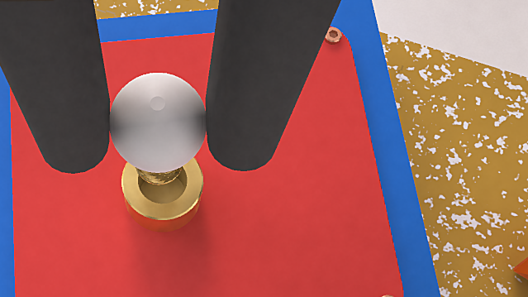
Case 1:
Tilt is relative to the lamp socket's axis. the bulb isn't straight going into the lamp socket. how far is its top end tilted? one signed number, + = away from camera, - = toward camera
-4°
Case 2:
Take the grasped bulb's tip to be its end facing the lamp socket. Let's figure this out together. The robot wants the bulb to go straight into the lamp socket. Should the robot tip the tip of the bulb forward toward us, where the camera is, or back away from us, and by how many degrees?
Forward toward us, 4 degrees.
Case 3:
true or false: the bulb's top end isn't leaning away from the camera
true
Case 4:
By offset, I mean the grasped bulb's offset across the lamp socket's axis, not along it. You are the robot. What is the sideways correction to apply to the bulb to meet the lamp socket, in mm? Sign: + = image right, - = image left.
+0.9 mm
